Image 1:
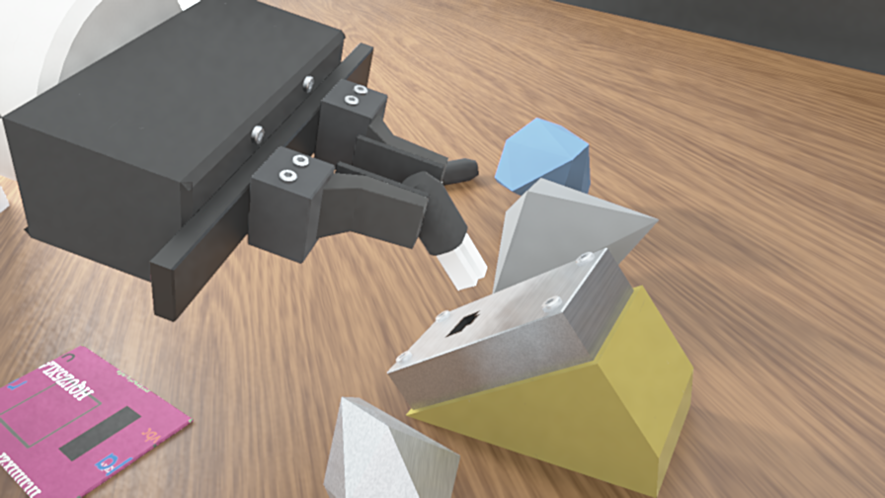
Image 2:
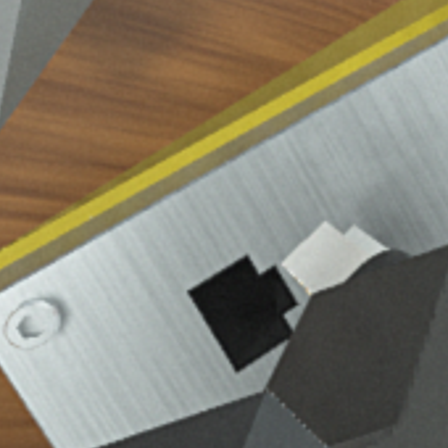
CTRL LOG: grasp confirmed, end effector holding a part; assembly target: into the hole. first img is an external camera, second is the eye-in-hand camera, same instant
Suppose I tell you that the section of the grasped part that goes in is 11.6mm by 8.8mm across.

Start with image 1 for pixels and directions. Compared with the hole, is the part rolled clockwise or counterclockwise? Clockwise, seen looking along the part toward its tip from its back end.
Counterclockwise
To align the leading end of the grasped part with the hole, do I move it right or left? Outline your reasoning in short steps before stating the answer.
Tip at (471, 276), hole at (462, 324)
Gap along the axis ≈ 13.2 mm
Pushed straight in, it lands at (493, 309)
Its miss has a component of 33.2 px right
Scale that way ≈ 3.01 px/mm
Offset = 33.2 / 3.01 = 11.0 mm
=> Left
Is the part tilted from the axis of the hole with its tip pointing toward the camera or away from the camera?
Away
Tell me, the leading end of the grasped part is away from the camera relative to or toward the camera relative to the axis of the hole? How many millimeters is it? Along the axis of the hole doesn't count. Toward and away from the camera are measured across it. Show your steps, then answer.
Image 1: tip at (471, 276), hole at (462, 324)
Image 2: tip at (329, 271), hole at (242, 313)
Let g be the gap along the axis, d the offset away from image 1's camera, and s the offset to the right in image 1
s ≈ 11.0 mm
In image 1 it looks 11.1 mm out along the axis: 0.97 g + 0.24 d - 0.01 s = 11.1
In image 2 it looks 10.0 mm across the axis (right is positive): -0.95 d + 0.32 s = 10.0
Solving: g = 13.2 mm, d = -6.8 mm
=> 6.8 mm toward
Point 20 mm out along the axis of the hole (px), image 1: (429, 275)
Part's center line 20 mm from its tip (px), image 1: (441, 228)
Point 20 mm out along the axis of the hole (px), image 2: (240, 375)
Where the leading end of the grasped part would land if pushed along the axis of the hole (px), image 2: (322, 241)
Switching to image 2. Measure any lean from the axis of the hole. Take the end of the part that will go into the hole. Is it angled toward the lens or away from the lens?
Toward the lens
